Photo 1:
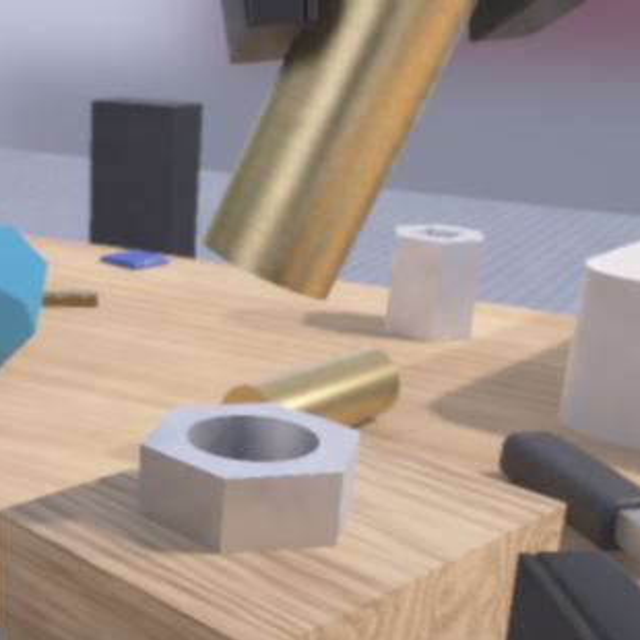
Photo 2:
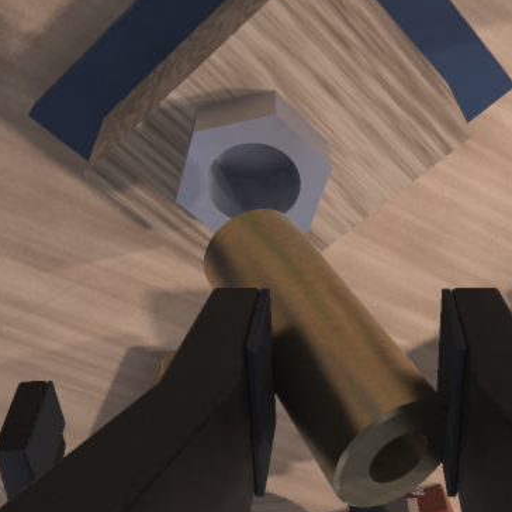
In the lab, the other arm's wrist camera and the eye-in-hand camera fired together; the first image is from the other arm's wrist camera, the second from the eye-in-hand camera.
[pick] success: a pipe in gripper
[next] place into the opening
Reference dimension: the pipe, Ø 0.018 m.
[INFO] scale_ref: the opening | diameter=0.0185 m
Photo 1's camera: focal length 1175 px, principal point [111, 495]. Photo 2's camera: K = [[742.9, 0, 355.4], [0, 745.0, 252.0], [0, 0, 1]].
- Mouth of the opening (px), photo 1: [252, 437]
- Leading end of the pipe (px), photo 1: [264, 268]
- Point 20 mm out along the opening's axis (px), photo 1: [262, 294]
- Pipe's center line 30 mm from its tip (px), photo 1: [373, 41]
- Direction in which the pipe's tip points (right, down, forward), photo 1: [-0.39, 0.85, 0.35]
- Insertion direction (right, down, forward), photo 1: [-0.02, 0.92, 0.40]
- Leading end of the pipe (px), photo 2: [253, 254]
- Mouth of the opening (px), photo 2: [254, 184]
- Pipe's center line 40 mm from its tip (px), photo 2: [364, 410]
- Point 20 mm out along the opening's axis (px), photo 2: [253, 243]
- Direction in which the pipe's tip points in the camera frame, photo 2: [-0.47, -0.52, 0.71]
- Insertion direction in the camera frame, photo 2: [-0.11, -0.59, 0.80]
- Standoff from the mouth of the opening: 2.33 cm
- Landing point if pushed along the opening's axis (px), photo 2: [254, 184]
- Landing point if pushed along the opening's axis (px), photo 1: [252, 437]
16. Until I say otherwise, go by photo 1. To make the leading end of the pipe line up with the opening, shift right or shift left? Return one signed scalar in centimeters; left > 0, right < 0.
0.00
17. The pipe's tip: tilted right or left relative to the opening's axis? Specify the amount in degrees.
Left, 22°
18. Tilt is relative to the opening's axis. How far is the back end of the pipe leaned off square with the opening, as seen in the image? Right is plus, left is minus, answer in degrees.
22°
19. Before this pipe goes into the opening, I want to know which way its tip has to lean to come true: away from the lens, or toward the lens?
Away from the lens
